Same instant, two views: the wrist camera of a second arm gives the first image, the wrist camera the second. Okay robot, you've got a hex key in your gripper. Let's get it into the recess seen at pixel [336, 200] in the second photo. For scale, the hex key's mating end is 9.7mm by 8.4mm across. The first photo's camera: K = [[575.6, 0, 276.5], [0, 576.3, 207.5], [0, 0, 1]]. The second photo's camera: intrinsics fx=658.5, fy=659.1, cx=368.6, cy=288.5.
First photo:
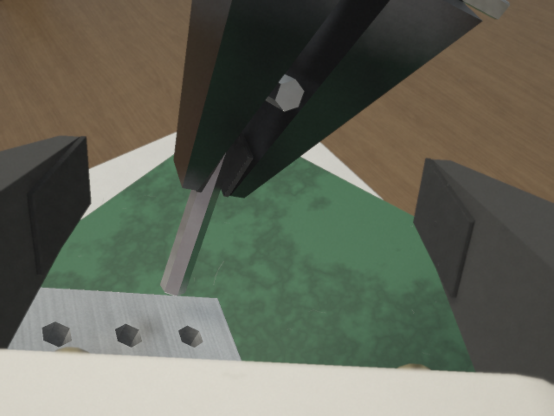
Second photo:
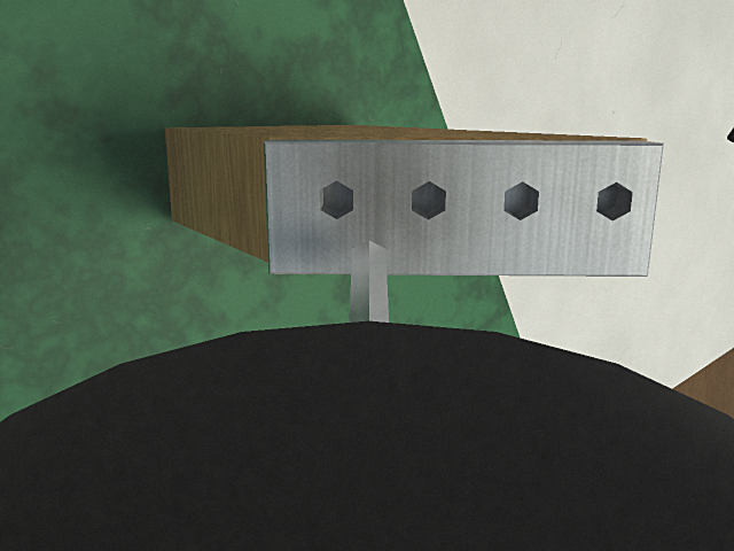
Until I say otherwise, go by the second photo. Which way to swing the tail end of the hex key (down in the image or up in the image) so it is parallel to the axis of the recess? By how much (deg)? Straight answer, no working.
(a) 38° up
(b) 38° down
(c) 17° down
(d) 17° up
d
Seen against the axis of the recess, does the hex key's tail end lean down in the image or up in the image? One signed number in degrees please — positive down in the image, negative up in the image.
17
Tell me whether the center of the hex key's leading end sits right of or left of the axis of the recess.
right
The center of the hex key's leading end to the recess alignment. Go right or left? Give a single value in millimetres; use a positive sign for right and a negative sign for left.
-9
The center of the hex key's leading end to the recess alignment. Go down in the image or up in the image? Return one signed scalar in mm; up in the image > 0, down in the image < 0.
13
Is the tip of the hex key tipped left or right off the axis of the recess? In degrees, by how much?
1° left
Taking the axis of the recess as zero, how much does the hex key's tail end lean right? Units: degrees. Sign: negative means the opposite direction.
1
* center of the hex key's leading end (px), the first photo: [172, 290]
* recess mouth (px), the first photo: [190, 336]
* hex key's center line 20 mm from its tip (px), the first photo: [188, 242]
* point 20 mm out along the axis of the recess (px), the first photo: [213, 300]
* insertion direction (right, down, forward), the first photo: [-0.48, 0.74, 0.48]
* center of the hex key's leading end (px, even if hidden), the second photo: [369, 256]
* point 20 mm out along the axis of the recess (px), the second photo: [330, 212]
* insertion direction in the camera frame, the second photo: [0.02, -0.27, 0.96]
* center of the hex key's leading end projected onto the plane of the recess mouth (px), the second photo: [369, 247]
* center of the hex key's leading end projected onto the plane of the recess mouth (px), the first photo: [161, 309]
